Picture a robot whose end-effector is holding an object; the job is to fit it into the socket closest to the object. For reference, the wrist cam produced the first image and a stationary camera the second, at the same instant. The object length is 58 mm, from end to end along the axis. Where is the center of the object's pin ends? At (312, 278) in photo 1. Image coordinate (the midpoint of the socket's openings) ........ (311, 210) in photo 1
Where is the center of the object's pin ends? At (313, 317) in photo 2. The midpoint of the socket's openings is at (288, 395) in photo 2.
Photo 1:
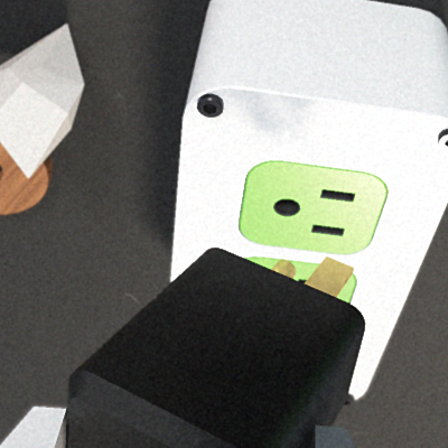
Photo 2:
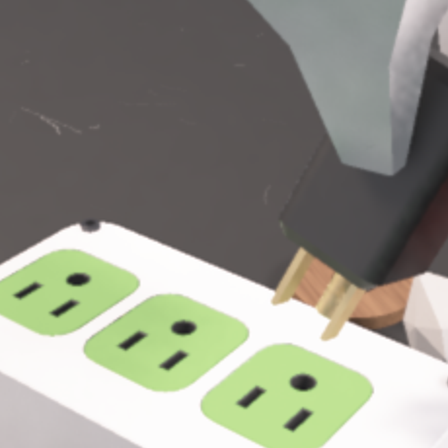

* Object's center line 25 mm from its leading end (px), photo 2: (373, 215)
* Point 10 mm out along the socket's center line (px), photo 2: (288, 360)
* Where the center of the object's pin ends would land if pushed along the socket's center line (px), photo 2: (310, 405)
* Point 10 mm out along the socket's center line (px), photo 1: (310, 244)
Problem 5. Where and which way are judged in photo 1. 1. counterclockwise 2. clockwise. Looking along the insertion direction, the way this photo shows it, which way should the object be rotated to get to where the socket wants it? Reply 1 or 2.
2
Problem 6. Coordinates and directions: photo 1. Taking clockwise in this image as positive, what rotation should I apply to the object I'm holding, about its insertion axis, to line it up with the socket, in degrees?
+3.2°
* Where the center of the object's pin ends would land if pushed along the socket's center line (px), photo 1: (314, 194)
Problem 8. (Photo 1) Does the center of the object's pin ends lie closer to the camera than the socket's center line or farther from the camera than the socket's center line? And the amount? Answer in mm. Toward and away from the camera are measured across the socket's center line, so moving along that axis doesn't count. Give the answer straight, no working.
6 mm closer
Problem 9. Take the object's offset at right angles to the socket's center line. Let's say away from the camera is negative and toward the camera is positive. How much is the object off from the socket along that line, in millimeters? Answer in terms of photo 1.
+6 mm
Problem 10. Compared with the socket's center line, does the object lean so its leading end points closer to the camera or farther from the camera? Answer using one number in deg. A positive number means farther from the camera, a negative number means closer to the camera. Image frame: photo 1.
+20.2
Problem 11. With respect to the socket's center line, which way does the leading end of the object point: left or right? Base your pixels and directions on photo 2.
Left
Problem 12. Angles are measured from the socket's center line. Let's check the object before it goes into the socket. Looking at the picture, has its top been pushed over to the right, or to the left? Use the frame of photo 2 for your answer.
Right
